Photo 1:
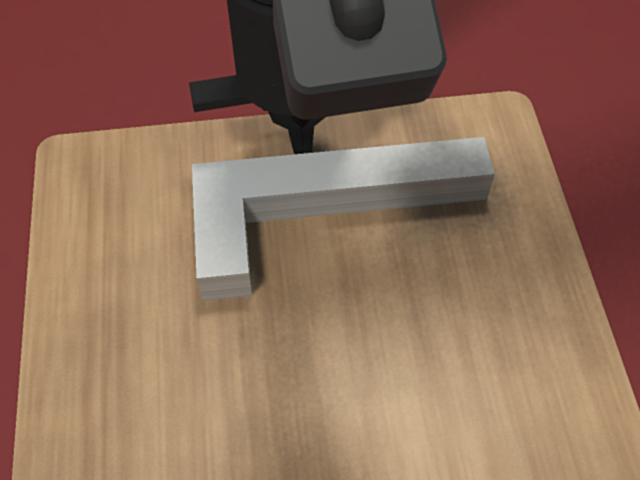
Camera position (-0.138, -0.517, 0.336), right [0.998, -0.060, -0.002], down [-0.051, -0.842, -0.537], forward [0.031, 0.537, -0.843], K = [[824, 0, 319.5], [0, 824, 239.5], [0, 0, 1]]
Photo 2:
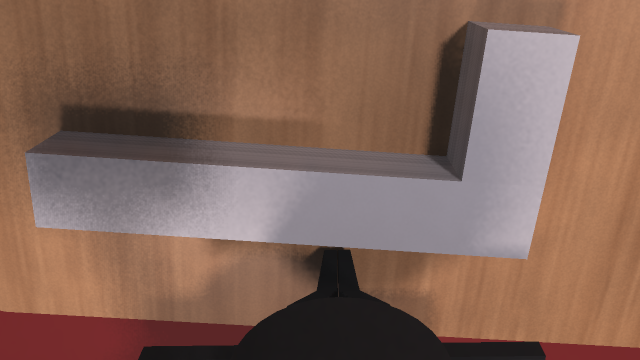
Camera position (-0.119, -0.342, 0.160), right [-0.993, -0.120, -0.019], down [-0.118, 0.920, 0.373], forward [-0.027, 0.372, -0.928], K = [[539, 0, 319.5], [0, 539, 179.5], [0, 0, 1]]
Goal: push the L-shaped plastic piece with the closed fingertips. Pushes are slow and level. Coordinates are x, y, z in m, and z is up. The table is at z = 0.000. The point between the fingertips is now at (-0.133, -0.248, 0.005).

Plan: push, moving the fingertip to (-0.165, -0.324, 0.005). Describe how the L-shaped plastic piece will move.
It slides, and turns counterclockwise by about 35° (seen from above).
